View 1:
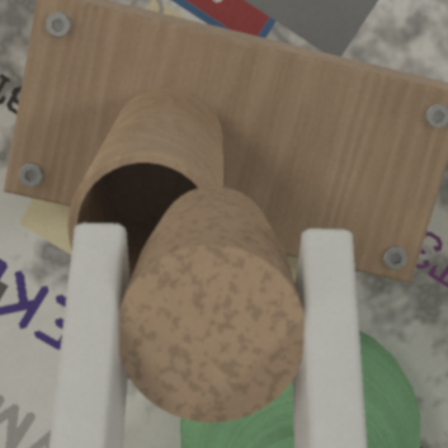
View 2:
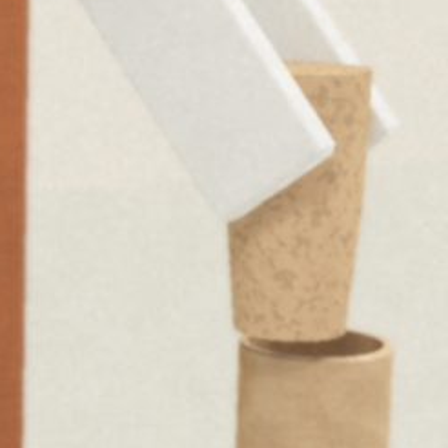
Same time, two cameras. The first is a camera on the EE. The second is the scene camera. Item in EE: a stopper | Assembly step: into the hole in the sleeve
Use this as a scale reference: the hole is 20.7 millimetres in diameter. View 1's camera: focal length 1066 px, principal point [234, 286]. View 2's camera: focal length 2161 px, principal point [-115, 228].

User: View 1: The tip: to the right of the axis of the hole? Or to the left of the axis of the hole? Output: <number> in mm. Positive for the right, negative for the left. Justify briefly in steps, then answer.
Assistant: Tip at [214, 241], hole at [145, 229]
Gap along the axis ≈ 4.0 mm
Pushed straight in, it lands at [214, 233]
Its miss has a component of 68.9 px to the right
Scale that way ≈ 6.64 px/mm
Offset = 68.9 / 6.64 = 10.4 mm
=> 10.4
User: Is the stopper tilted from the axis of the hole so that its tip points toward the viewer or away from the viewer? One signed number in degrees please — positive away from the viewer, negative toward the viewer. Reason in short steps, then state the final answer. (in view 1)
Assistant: If it were straight, the stopper would be seen about 16° from end-on
It's seen about 16° from end-on
Its tail end leans 16 - 16 = 0°
=> 0
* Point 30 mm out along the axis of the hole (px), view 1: [129, 293]
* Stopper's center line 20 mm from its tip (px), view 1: [213, 283]
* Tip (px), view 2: [288, 328]
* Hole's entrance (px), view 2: [315, 341]
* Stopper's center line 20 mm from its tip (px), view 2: [293, 196]
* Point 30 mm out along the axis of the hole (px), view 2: [323, 148]
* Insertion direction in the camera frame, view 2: [0.00, 0.98, 0.18]
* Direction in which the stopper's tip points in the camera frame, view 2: [0.00, 0.98, 0.17]
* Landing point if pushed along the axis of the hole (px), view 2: [288, 354]
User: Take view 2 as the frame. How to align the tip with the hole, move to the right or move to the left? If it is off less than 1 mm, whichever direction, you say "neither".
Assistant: Right
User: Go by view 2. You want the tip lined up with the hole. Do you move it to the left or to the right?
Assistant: Right
